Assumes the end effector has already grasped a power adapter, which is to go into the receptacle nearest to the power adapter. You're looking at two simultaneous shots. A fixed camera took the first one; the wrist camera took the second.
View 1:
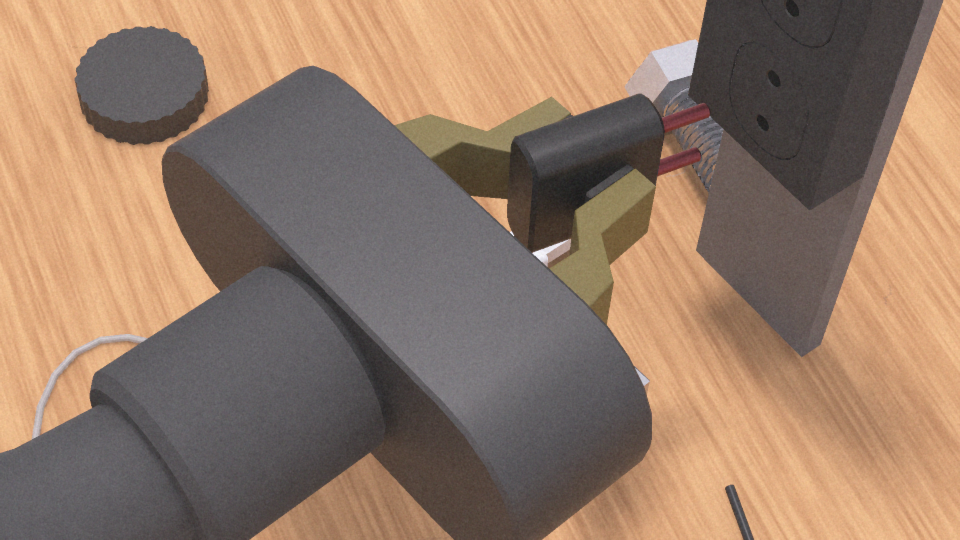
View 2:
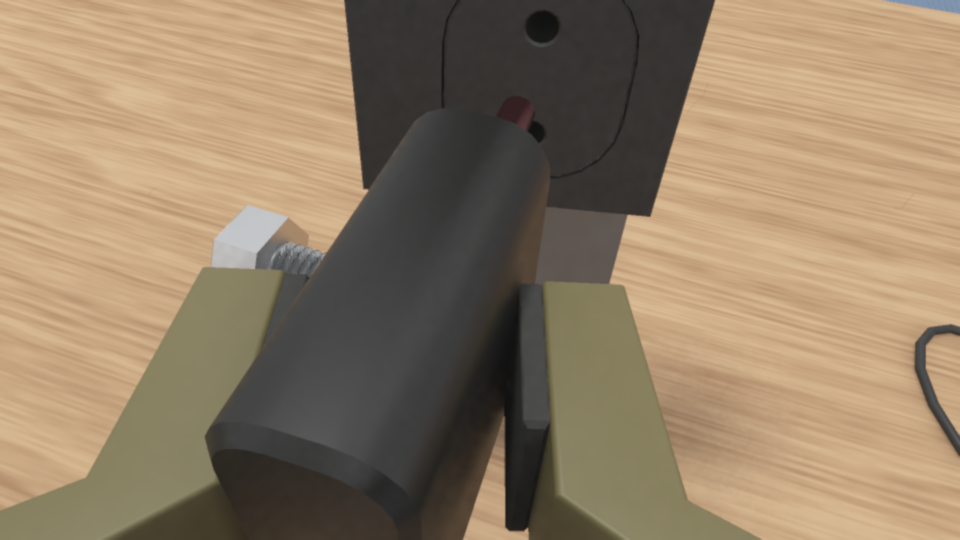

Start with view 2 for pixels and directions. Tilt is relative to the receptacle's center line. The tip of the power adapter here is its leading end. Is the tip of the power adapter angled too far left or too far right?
Too far right

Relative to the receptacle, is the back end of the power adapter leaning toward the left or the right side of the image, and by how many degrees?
Toward the left side, 12 degrees

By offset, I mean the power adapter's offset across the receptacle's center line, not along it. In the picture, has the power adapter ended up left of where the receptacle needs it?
Yes

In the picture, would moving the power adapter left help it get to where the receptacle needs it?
No
